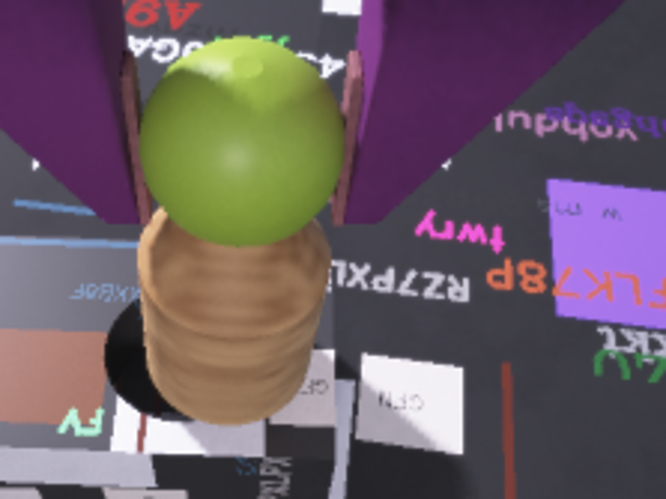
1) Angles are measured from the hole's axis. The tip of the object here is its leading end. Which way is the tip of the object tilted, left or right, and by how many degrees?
Left, 2 degrees
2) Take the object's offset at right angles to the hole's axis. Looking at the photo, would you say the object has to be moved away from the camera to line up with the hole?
Yes
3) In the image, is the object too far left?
No
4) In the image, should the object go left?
Yes
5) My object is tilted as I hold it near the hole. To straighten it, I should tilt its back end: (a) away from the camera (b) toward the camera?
a
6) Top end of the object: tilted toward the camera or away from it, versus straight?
Toward
